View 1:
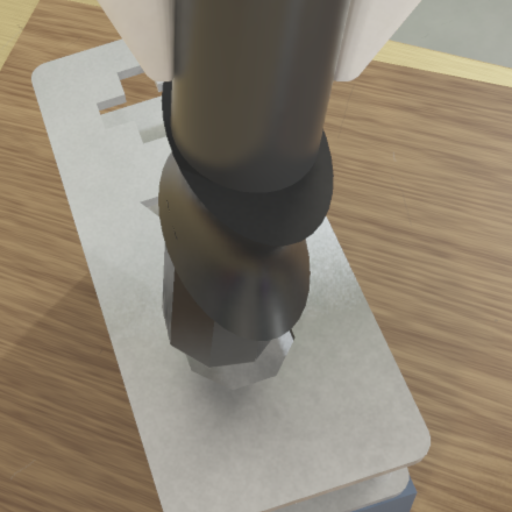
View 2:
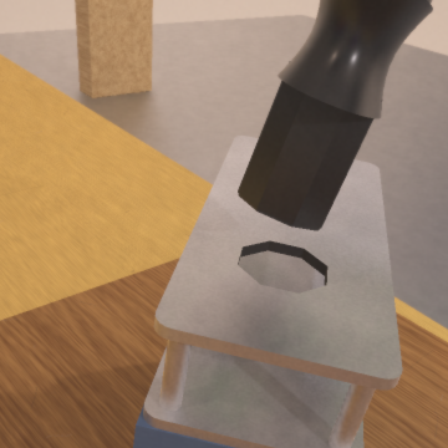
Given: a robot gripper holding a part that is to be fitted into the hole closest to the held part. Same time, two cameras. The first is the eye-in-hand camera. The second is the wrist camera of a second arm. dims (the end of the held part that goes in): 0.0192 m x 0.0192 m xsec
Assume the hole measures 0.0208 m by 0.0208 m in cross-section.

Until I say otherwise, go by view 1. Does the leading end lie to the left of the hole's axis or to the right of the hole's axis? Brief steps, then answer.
Leading end at (219, 322), hole at (235, 334)
Gap along the axis ≈ 15.1 mm
Pushed straight in, it lands at (221, 354)
Its miss has a component of 15.0 px left
Scale that way ≈ 5.24 px/mm
Offset = 15.0 / 5.24 = 2.9 mm
=> Left
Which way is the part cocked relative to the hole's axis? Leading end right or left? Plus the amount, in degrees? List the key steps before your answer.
Leading end at (219, 322)
50 mm back along its center line: (247, 98)
If it were straight, that would be at (206, 163)
The difference has a component of 45.8 px right
At about 7.73 px/mm, that's 45.8 / 7.73 = 5.9 mm
Its tail end leans asin(5.9 / 50) = 7° that way, so its leading end points left
=> 7° left
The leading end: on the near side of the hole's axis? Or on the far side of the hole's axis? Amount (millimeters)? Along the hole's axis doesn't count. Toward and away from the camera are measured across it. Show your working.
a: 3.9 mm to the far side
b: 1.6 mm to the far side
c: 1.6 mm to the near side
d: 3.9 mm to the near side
View 1: leading end at (219, 322), hole at (235, 334)
View 2: leading end at (280, 209), hole at (283, 265)
Let g be the gap along the axis, d the offset away from view 1's camera, and s the offset to the right in view 1
s ≈ -2.9 mm
In view 1 it looks 2.2 mm out along the axis: 0.39 g + 0.92 d + 0.02 s = 2.2
In view 2 it looks 11.4 mm out along the axis: 0.87 g + 0.49 d - 0.12 s = 11.4
Solving: g = 14.9 mm, d = -3.9 mm
=> d
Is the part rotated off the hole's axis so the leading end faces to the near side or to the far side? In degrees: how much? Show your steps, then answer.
If it were straight, the part would be seen about 24° from end-on
It's seen about 37° from end-on
Its tail end leans 37 - 24 = 13° to the far side, so its leading end points to the near side
=> 13° to the near side
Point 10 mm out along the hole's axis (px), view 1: (234, 312)
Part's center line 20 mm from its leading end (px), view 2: (319, 119)
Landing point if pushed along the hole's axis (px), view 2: (266, 268)
